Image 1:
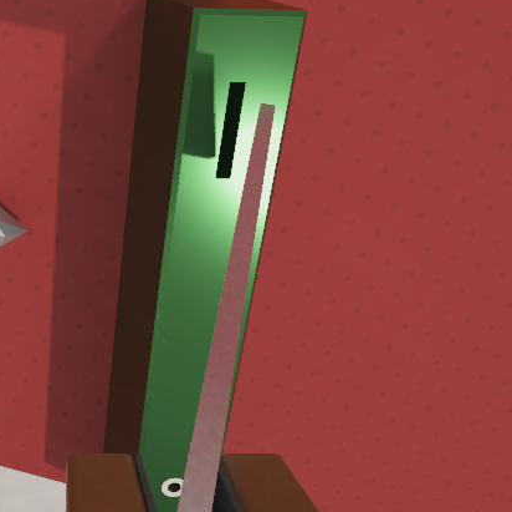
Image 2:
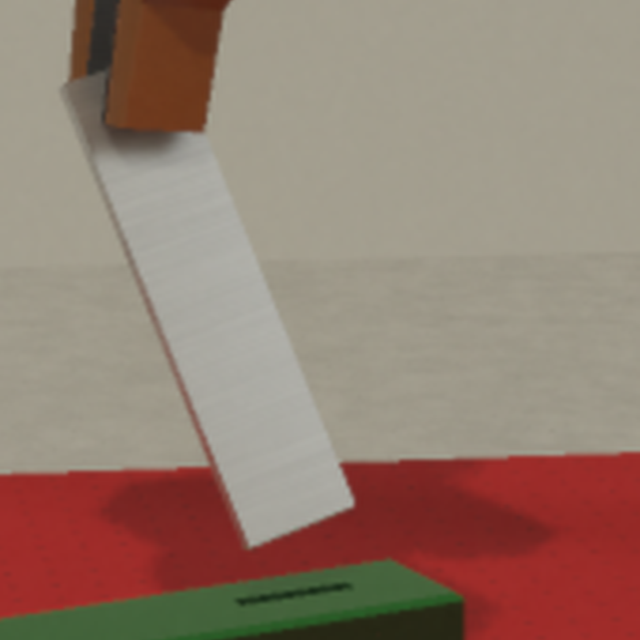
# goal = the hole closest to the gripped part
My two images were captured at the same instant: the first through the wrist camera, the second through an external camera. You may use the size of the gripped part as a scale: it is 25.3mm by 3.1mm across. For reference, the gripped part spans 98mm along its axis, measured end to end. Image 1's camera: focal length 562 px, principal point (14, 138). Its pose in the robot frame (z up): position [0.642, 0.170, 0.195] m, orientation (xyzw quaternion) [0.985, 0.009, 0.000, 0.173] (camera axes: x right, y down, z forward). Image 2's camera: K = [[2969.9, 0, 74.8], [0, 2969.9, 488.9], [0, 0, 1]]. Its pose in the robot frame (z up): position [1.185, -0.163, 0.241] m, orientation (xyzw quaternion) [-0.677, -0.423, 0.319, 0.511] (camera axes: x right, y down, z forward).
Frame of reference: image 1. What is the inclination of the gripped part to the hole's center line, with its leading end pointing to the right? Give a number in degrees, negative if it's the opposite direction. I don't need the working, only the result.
25

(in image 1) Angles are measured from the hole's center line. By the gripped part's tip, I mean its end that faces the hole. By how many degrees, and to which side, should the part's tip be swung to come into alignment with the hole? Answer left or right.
25 degrees, left

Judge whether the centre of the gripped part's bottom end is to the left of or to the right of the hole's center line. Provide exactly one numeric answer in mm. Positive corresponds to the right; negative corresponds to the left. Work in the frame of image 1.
1.5

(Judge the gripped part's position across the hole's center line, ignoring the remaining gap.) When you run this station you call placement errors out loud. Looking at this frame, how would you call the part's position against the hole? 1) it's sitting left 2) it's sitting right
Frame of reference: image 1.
2

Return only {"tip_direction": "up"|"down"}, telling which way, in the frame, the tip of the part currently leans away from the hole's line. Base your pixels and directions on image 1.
{"tip_direction": "up"}

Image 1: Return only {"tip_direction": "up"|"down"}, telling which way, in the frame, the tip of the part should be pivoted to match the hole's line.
{"tip_direction": "down"}

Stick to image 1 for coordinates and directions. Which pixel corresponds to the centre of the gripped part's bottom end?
(257, 151)

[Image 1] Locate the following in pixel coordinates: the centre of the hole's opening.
(230, 131)

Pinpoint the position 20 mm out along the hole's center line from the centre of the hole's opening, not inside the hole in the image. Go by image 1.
(262, 161)

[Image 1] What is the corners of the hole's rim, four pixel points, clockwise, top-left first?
(229, 82), (245, 82), (230, 178), (215, 178)

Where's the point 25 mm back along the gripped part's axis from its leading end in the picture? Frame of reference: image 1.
(246, 214)

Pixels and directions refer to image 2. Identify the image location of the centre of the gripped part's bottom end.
(300, 528)

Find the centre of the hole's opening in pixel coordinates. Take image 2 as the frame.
(294, 593)

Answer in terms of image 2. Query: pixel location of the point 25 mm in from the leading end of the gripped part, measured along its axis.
(253, 411)

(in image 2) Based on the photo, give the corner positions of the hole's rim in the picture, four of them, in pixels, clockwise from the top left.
(232, 600), (345, 582), (356, 587), (241, 605)

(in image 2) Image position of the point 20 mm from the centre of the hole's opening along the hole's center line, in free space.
(296, 497)

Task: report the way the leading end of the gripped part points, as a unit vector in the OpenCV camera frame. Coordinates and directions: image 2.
[0.37, 0.93, -0.03]

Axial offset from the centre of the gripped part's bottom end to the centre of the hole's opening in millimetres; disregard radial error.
14.0 mm

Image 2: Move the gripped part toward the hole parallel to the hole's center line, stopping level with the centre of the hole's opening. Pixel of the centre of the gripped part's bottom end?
(298, 595)

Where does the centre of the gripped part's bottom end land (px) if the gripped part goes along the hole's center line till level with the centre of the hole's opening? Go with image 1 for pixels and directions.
(235, 131)

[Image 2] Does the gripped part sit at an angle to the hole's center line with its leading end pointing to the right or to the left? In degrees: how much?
23° right

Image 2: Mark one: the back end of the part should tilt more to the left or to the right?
right
